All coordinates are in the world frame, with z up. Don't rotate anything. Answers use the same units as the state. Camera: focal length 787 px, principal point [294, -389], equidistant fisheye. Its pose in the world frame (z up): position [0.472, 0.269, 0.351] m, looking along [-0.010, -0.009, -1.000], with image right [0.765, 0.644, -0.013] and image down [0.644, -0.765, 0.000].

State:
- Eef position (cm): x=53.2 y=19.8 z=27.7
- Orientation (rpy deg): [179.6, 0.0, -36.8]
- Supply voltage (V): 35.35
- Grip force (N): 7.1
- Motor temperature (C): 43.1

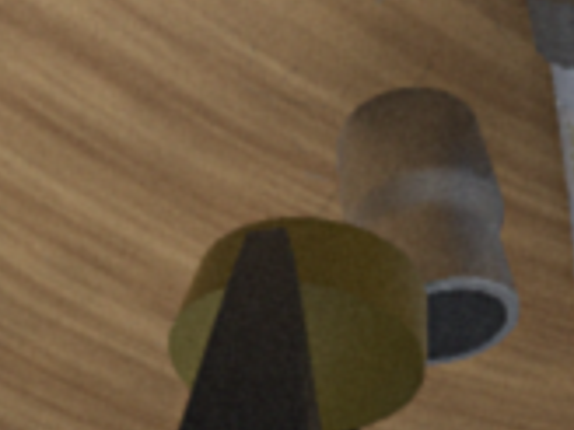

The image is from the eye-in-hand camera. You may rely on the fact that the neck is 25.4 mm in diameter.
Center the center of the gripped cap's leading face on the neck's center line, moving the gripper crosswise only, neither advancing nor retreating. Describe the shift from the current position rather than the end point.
x=3.0 y=-0.2 z=0.0
